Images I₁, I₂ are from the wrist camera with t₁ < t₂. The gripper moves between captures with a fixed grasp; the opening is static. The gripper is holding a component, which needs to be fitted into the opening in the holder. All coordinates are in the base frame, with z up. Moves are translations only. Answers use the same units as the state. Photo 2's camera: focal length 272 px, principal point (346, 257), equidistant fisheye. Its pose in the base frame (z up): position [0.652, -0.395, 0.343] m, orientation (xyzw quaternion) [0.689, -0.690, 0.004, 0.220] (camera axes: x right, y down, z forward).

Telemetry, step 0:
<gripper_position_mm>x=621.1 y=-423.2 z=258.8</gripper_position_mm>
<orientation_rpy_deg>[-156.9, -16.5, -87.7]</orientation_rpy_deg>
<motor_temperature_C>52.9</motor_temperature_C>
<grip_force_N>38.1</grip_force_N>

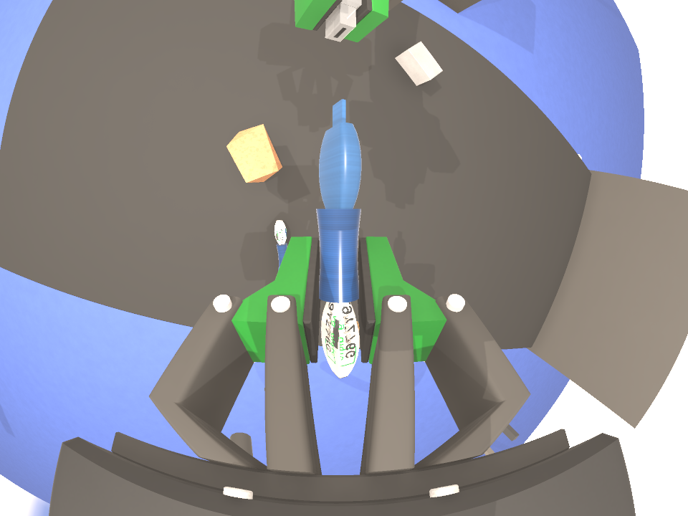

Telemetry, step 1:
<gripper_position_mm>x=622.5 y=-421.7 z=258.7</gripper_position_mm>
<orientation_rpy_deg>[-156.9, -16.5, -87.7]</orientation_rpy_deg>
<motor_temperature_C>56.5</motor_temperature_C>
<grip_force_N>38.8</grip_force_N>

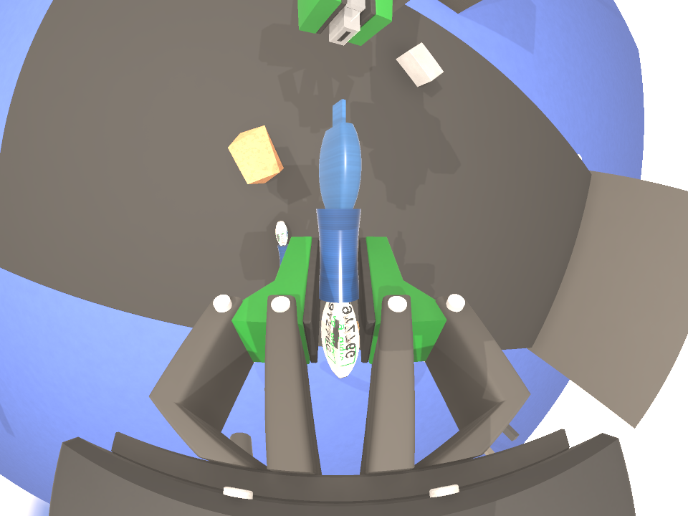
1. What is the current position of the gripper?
x=622.5 y=-421.7 z=258.7
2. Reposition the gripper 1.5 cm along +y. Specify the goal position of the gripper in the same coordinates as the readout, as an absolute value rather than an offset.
x=622.5 y=-406.7 z=258.7
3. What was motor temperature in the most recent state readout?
56.5 C
